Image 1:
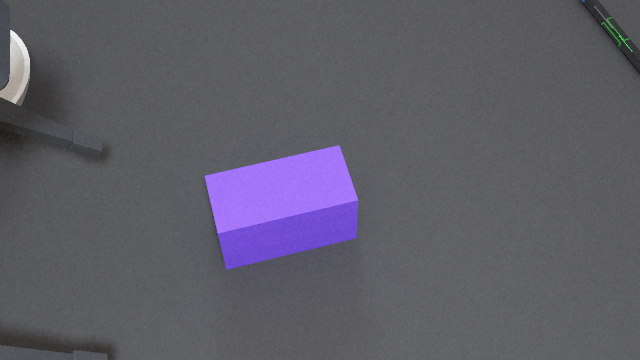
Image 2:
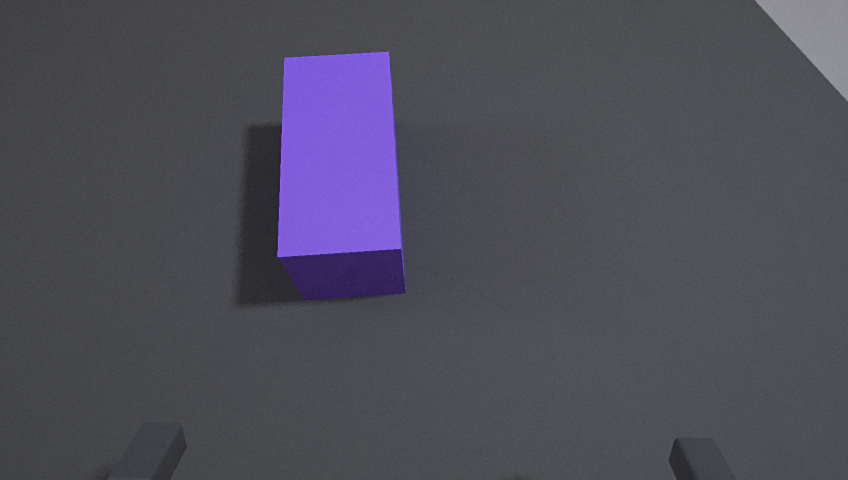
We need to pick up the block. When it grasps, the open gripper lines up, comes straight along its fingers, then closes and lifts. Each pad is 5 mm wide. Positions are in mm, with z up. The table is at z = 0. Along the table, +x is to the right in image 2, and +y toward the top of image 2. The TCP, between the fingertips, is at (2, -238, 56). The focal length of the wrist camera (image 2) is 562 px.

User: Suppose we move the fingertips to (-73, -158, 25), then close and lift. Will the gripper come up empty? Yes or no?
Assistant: Yes

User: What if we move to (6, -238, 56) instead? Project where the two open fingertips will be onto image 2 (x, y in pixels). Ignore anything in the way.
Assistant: (205, 434) and (691, 449)

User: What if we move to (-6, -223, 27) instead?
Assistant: (208, 385) and (588, 396)
